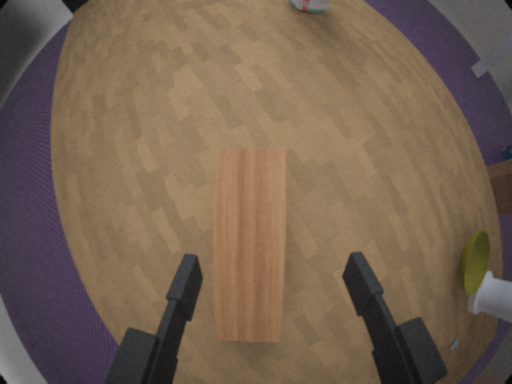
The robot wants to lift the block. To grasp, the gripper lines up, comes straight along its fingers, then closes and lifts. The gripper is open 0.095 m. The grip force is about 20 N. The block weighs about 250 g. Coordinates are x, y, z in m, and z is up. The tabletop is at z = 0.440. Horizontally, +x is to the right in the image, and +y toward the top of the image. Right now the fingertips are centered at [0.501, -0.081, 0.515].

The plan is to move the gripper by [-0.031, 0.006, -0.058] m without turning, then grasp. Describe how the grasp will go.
It's held firmly, and lifts cleanly.
